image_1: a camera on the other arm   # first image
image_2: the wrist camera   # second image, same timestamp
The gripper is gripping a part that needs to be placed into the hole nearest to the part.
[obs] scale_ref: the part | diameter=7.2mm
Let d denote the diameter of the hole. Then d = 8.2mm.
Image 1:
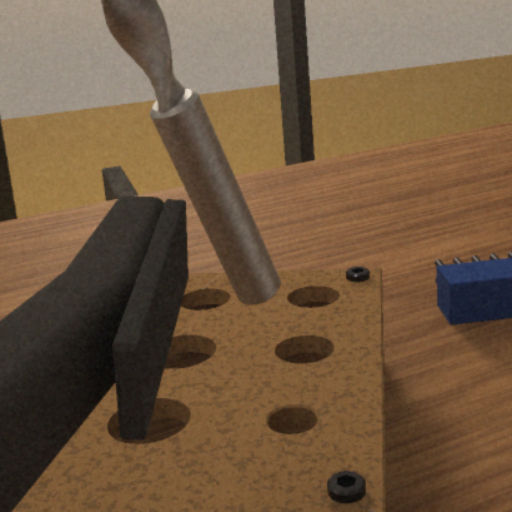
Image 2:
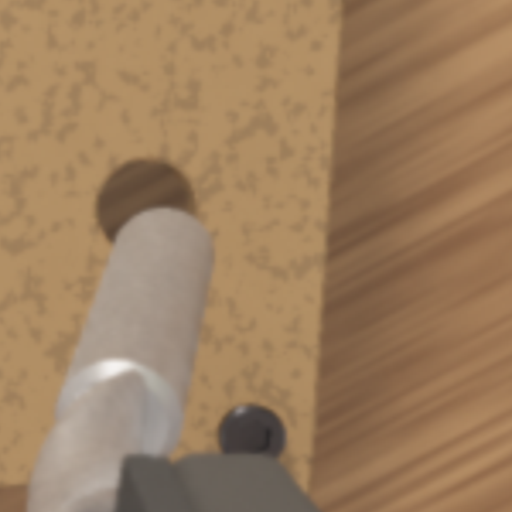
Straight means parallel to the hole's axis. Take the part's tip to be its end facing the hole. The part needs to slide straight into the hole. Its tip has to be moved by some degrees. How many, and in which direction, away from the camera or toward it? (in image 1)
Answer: 13 degrees, toward the camera.
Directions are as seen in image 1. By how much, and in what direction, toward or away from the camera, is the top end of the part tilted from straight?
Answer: 13° toward the camera
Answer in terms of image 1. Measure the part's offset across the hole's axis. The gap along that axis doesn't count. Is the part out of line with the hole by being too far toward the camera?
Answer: Yes
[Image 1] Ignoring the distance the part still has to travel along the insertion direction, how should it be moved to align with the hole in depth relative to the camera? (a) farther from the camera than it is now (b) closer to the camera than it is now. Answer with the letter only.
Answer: a
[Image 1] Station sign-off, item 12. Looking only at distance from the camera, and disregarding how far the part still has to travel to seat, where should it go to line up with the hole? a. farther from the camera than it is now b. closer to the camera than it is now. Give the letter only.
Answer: a
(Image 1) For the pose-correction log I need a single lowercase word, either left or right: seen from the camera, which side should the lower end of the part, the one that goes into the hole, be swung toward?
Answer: left
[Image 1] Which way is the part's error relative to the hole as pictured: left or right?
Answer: Left
